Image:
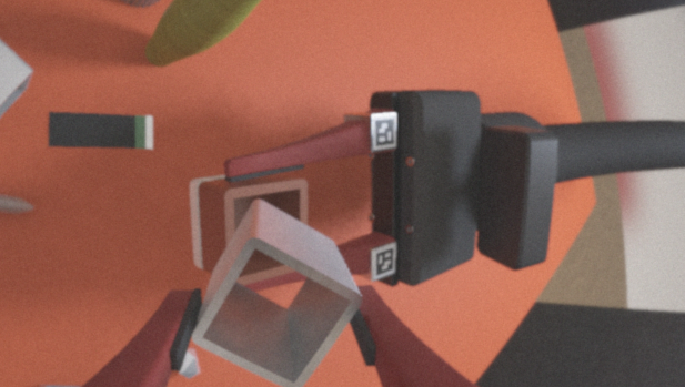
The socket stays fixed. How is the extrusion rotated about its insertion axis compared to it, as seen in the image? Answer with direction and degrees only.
clockwise 31 degrees
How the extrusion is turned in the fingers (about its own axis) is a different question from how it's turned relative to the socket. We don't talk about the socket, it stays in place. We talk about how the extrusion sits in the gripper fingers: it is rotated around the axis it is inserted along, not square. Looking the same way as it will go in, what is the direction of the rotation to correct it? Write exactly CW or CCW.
CCW
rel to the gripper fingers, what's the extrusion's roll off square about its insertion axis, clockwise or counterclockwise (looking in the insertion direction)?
clockwise
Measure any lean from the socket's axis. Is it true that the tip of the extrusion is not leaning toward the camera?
Yes
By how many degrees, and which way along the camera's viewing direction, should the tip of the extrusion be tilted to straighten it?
32° toward the camera
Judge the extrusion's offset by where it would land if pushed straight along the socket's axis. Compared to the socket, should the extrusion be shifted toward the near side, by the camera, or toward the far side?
Toward the far side, 14.9 mm.
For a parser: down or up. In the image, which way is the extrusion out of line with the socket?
down
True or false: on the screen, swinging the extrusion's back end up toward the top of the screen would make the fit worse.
False
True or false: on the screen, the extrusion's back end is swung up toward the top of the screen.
False
